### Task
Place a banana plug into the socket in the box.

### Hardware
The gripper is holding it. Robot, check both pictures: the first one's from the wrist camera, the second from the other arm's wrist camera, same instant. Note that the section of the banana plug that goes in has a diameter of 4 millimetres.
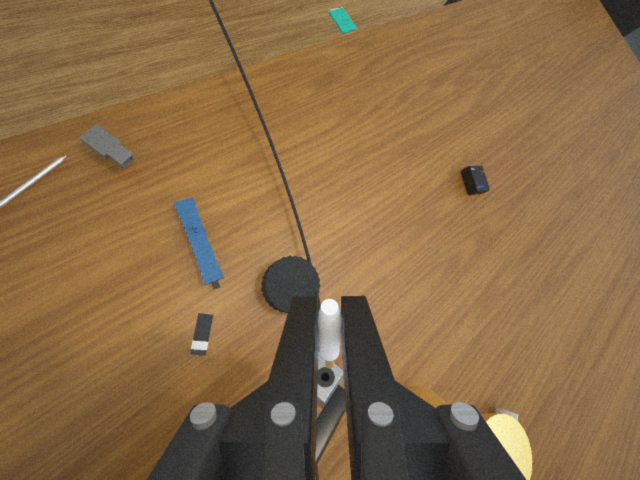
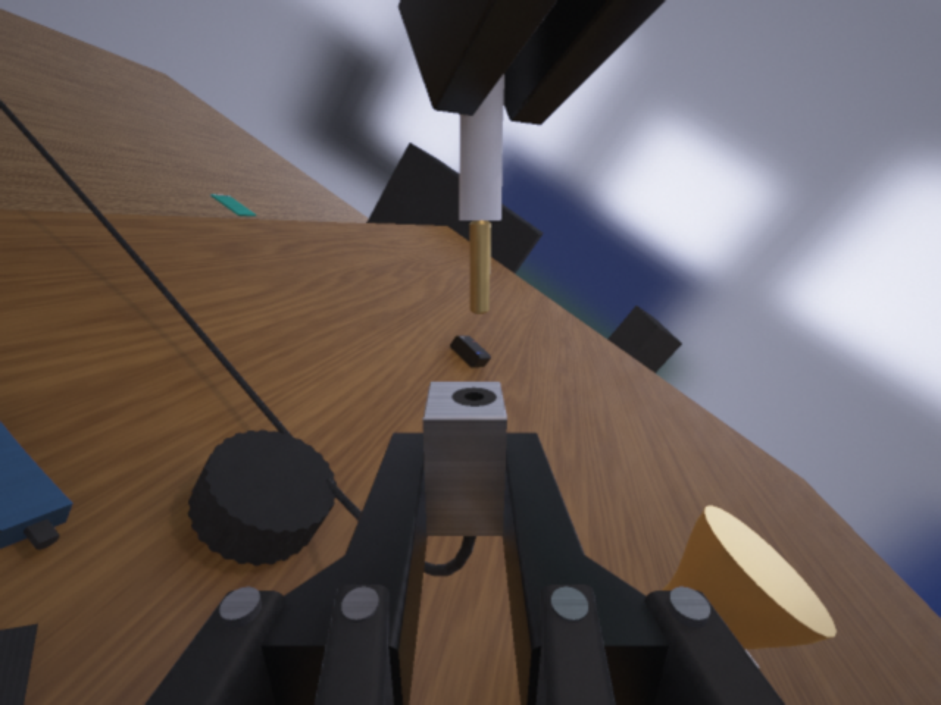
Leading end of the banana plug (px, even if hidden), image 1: x=329, y=364
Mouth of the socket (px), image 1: x=325, y=377
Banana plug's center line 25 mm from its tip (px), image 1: x=329, y=344
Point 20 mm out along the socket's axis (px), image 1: x=324, y=366
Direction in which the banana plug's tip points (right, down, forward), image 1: [0.03, 0.62, 0.78]
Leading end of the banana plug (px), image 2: x=479, y=312
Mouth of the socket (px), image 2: x=474, y=396
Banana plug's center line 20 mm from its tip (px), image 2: x=480, y=209
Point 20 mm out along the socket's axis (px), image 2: x=474, y=303
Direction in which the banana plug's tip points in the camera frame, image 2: [0.00, 0.95, 0.31]
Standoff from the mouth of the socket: 17.6 mm
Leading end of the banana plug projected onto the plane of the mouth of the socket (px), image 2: x=478, y=391
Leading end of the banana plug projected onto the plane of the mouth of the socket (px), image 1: x=329, y=373

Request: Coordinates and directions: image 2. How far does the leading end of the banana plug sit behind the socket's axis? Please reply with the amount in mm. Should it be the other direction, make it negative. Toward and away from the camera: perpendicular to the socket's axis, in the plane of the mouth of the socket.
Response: 2.6

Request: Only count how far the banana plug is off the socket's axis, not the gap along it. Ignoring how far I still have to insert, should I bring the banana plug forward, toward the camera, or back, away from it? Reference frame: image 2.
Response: I should bring it forward.

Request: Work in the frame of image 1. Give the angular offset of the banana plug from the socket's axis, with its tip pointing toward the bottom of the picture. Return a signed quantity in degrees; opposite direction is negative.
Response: 1

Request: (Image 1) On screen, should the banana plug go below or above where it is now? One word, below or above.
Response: below

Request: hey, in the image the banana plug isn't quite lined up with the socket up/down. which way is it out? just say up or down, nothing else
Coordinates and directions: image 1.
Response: up
